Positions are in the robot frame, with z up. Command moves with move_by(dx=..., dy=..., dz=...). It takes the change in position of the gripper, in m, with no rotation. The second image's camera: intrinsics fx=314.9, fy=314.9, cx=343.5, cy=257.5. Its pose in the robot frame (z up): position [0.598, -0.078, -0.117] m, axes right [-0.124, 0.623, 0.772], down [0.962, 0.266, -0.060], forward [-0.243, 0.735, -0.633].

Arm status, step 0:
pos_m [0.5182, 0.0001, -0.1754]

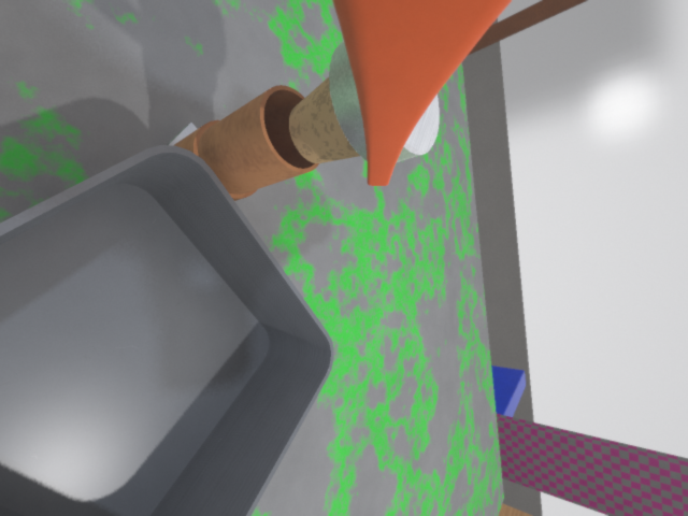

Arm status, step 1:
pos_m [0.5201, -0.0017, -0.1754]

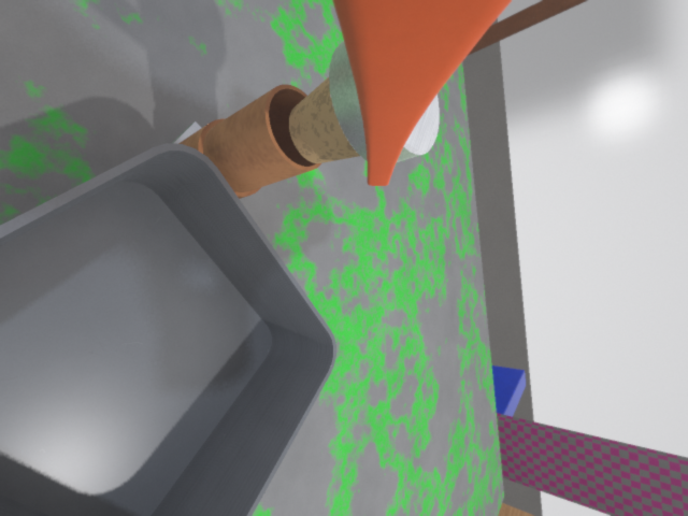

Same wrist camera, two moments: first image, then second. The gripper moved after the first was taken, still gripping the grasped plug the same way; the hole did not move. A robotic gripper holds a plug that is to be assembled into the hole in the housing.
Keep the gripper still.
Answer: move_by(dx=0.0000, dy=0.0000, dz=0.0000)
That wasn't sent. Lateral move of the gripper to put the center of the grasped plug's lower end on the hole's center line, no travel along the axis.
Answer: move_by(dx=0.0004, dy=-0.0054, dz=0.0000)
